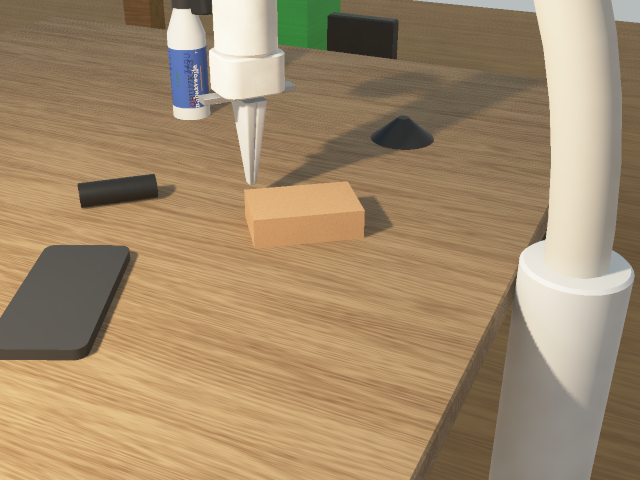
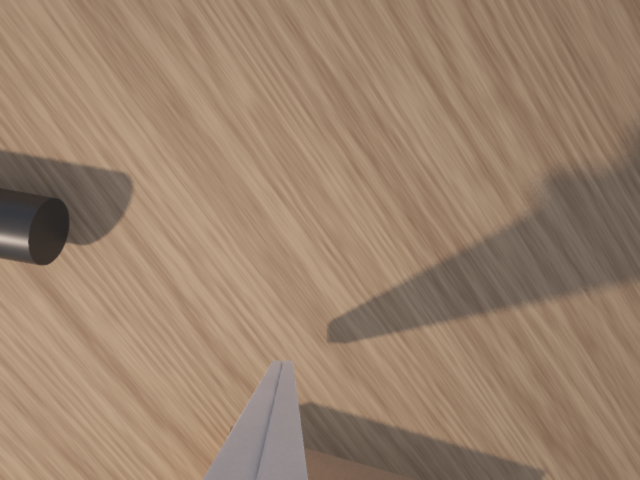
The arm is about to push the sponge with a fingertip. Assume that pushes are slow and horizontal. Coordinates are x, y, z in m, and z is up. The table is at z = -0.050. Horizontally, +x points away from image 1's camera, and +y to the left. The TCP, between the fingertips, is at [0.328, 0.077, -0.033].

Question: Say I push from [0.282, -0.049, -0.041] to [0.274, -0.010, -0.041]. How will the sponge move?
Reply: It slides along with almost no turn.
